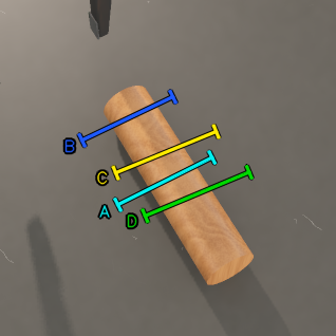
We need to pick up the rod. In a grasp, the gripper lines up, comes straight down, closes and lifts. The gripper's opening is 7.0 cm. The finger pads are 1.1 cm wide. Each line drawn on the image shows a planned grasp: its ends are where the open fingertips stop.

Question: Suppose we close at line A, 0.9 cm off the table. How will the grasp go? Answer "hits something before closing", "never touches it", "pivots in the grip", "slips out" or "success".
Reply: success
